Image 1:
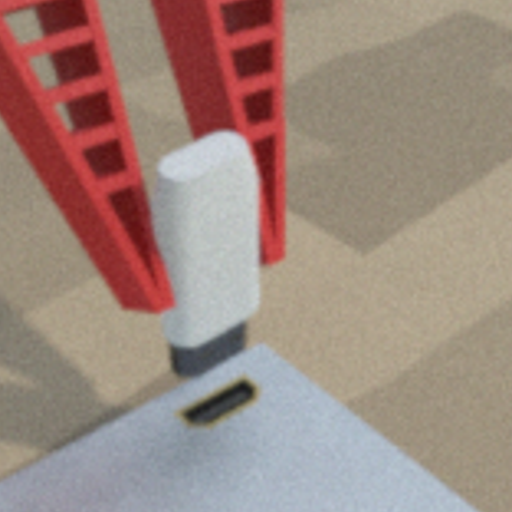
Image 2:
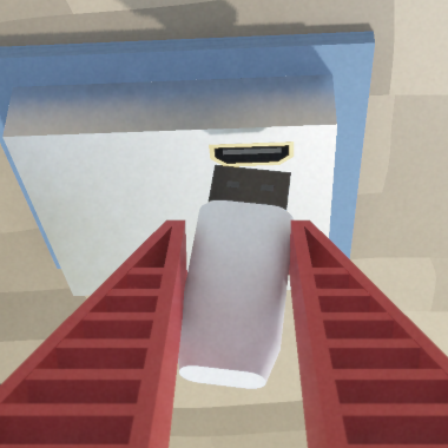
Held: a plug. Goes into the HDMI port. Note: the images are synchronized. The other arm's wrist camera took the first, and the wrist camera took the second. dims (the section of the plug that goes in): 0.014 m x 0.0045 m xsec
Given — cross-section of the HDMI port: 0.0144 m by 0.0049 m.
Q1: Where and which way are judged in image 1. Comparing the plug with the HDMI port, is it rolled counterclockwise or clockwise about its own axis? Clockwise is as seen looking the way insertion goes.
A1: clockwise
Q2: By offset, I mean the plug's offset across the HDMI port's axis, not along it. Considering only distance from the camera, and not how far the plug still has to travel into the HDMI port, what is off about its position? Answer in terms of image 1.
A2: It is too far from the camera
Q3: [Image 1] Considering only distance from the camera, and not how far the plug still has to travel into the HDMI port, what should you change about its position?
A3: Move it closer to the camera
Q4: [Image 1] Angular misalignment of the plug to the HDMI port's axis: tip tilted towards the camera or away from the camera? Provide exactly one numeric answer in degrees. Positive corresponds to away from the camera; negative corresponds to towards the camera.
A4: 5
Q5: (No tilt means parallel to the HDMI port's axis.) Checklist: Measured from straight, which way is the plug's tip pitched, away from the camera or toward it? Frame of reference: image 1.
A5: The tip is pitched 5° away from the camera.
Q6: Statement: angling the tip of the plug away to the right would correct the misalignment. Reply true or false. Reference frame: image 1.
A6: false
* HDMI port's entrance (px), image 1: (222, 403)
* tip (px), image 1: (213, 357)
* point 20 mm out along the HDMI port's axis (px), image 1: (230, 309)
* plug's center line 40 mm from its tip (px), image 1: (203, 159)
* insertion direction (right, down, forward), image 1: [-0.03, 0.73, 0.68]
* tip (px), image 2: (252, 175)
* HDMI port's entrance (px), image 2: (251, 154)
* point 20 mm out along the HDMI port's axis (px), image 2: (253, 240)
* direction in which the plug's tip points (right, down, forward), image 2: [0.13, -0.84, 0.52]
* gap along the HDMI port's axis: 0.0077 m
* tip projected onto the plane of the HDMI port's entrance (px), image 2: (252, 143)
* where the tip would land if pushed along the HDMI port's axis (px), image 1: (210, 392)
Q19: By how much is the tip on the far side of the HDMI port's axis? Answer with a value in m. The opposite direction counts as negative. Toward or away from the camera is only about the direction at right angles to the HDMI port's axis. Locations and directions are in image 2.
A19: -0.0033
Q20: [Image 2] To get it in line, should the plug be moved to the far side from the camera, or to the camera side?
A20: To the far side from the camera, 3.3 mm.
